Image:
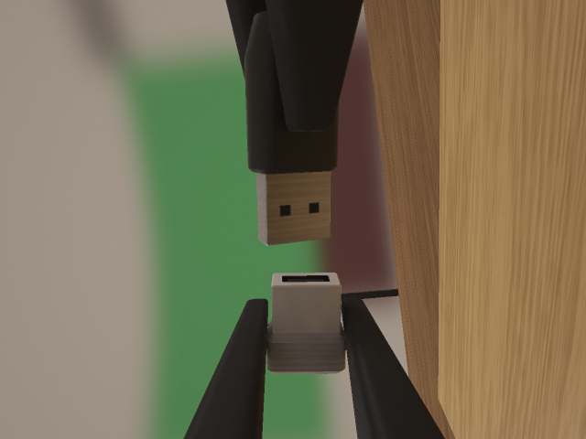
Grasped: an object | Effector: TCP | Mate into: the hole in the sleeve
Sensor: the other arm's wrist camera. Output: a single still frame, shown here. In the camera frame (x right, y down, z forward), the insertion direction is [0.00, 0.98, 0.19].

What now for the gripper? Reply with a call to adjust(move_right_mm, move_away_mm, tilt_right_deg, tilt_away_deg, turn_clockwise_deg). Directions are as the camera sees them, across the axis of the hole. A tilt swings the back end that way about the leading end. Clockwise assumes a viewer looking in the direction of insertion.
adjust(2.3, 31.8, 0, 1, 24)

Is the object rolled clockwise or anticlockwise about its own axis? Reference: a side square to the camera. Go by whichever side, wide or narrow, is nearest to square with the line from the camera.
Anticlockwise

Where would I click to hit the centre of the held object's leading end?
(294, 239)

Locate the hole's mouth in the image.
(305, 278)

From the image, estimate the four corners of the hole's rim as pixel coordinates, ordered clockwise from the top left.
(282, 275), (328, 275), (330, 281), (281, 282)

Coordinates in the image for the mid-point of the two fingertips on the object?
(290, 132)

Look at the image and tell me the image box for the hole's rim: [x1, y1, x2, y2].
[281, 275, 330, 282]

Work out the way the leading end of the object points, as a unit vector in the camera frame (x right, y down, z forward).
[0.01, 0.98, 0.20]

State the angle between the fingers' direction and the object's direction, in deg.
1.0°

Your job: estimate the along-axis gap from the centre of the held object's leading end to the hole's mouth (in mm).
18.6 mm

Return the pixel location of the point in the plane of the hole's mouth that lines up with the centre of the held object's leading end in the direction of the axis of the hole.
(294, 337)
